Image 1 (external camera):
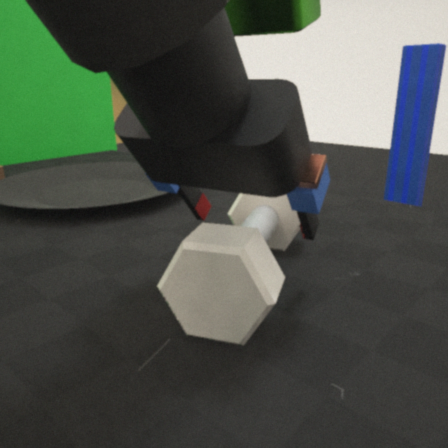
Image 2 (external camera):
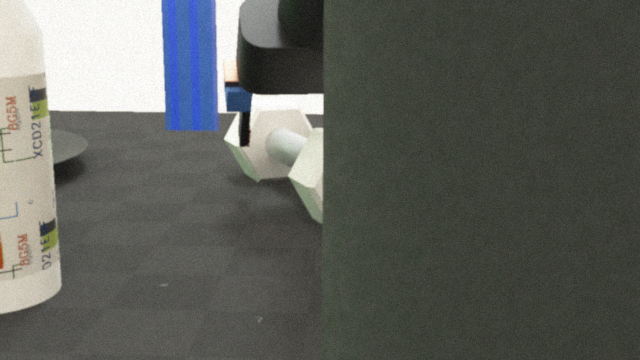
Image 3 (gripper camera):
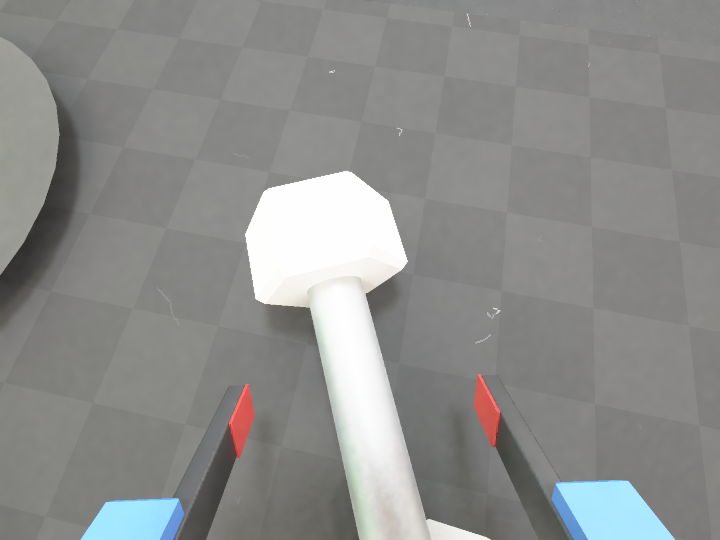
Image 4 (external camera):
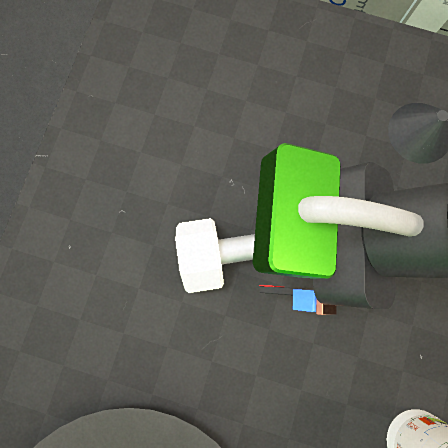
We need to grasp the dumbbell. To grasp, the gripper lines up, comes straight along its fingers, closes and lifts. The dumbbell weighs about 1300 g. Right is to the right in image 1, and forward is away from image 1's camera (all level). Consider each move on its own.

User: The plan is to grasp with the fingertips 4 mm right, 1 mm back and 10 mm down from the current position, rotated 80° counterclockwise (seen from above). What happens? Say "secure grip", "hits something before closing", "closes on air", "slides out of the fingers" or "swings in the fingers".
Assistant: hits something before closing

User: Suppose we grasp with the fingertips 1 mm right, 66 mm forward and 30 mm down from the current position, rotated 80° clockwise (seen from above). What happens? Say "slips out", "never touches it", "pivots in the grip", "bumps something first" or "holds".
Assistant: pivots in the grip

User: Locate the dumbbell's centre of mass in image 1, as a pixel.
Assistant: (250, 239)

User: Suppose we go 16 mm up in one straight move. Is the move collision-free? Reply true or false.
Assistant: true

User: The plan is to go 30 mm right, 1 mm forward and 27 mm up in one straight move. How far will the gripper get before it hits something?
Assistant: All the way

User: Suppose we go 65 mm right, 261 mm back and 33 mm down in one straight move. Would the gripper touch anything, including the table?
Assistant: Yes.
